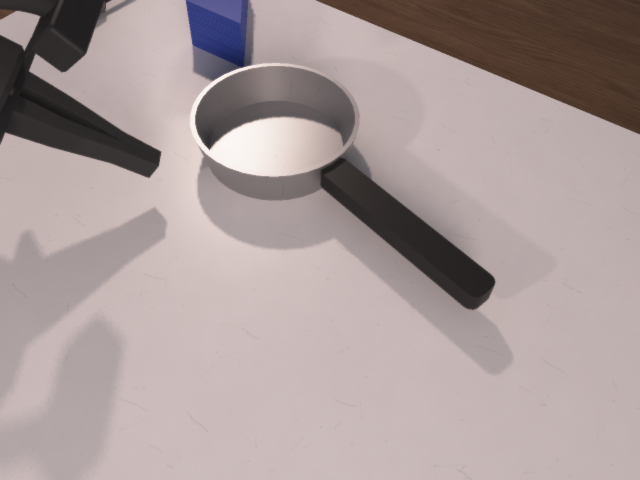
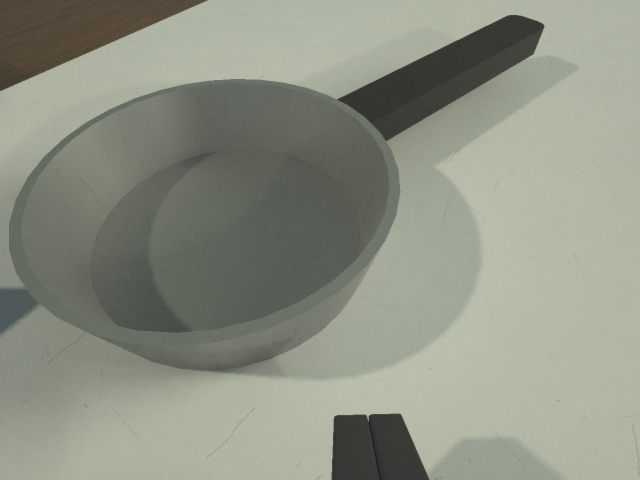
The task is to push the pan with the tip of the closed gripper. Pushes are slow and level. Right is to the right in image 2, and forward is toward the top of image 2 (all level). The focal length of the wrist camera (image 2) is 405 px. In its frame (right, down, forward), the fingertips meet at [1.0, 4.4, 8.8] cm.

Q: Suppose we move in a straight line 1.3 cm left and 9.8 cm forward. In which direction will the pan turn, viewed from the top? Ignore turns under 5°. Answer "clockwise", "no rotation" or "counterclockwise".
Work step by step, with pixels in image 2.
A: The push goes from [367, 445] to [311, 157].
In image 2, it goes mostly up.
The center of mass is at [257, 198]. Projected to the push's height, it's at [251, 168].
The push's line passes right of the center of mass.
Pushing up, right of the center of mass, turns it counterclockwise.
Answer: counterclockwise
